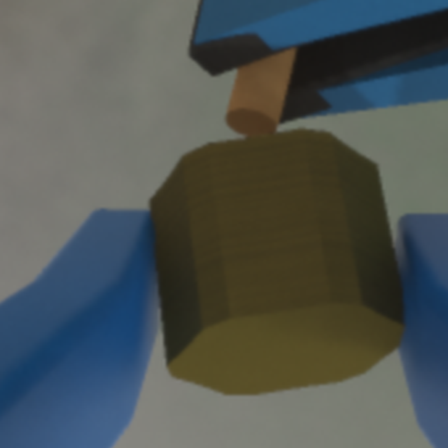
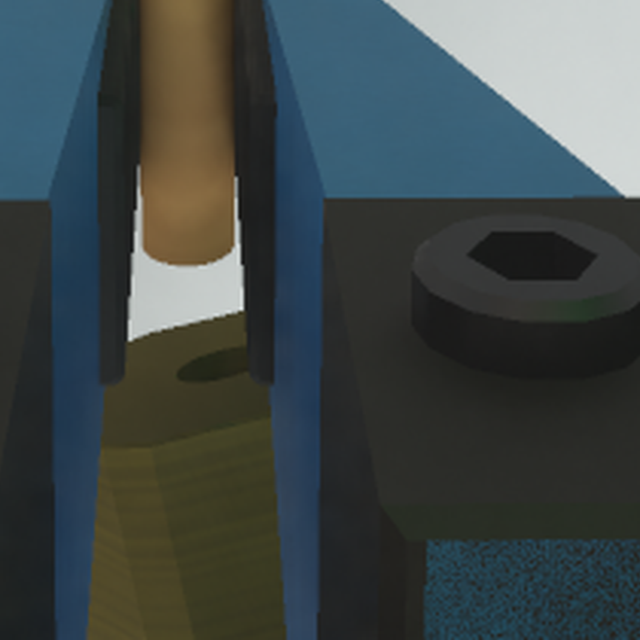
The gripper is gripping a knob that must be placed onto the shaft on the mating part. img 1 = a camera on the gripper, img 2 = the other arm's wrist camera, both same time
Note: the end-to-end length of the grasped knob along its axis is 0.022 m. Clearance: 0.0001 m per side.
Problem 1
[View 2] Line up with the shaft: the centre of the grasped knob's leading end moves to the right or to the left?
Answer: Left
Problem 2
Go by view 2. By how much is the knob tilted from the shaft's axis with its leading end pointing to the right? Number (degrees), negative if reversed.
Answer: -13
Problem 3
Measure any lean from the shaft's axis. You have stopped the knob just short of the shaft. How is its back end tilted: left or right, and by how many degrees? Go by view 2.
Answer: Right, 13°
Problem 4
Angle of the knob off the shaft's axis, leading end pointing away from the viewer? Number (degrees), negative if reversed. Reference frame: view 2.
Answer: 15
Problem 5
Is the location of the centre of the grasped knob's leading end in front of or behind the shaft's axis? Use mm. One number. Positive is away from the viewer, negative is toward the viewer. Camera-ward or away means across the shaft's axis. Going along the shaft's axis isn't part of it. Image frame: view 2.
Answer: -2.3
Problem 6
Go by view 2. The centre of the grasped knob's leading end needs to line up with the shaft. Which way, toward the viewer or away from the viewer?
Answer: Away
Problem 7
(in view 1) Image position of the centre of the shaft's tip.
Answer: (251, 123)
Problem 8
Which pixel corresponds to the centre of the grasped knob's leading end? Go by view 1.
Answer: (263, 187)
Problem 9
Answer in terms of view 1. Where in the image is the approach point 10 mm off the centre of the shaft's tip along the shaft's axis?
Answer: (234, 190)
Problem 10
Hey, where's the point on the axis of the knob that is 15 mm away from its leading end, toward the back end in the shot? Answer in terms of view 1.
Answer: (280, 296)
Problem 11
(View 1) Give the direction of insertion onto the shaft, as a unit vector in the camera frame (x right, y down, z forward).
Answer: [0.21, -0.86, 0.46]
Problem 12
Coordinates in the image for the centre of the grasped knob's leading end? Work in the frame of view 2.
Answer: (223, 363)
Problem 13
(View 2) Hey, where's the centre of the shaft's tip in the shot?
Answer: (187, 243)
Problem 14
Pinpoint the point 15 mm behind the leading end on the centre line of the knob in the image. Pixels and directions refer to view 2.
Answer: (269, 564)
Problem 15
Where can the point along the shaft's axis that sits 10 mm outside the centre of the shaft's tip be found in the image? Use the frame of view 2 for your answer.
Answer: (188, 365)
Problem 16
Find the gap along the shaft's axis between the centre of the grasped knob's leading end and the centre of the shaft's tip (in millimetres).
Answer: 8.5 mm
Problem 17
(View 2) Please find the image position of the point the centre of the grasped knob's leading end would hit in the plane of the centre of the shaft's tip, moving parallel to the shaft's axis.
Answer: (222, 258)
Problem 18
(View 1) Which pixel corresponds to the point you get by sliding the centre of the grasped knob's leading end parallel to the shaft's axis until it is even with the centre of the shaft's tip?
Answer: (277, 130)
